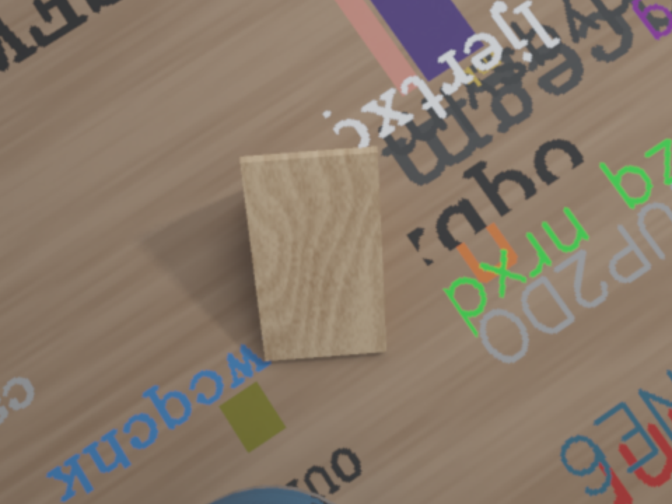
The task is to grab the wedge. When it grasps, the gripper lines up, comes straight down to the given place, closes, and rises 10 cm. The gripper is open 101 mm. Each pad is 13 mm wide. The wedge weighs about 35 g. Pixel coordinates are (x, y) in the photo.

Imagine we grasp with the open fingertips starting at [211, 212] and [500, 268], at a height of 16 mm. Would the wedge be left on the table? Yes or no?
No
